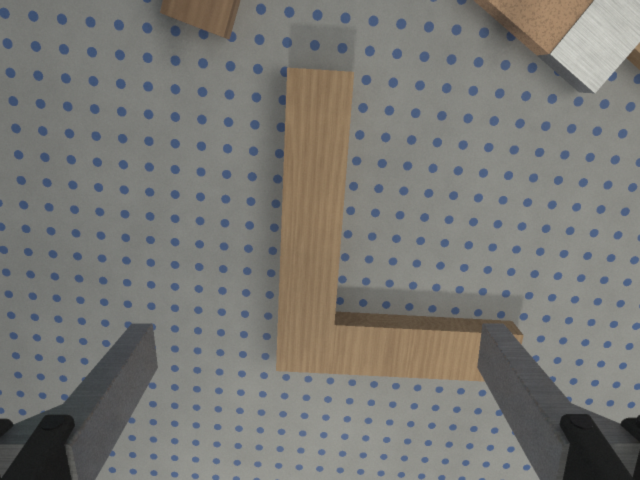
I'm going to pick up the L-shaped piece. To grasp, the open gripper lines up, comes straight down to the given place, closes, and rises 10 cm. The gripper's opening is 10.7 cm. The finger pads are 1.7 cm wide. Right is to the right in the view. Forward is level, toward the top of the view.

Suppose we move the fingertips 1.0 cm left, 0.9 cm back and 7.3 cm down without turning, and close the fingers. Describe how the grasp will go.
It's held firmly, and lifts cleanly.
